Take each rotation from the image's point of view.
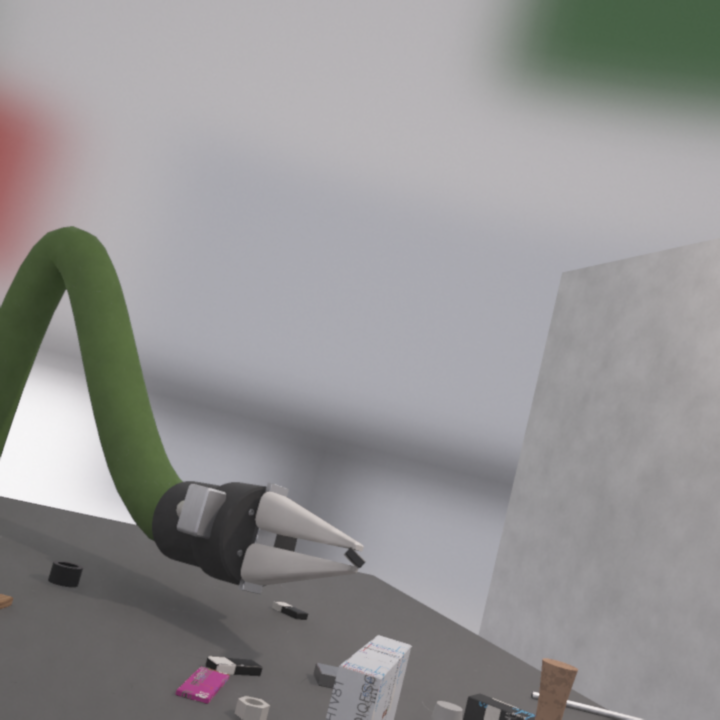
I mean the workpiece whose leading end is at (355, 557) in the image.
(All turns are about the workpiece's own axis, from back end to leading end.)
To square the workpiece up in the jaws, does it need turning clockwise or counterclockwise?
Counterclockwise
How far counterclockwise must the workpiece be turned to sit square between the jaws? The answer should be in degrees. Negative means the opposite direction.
30
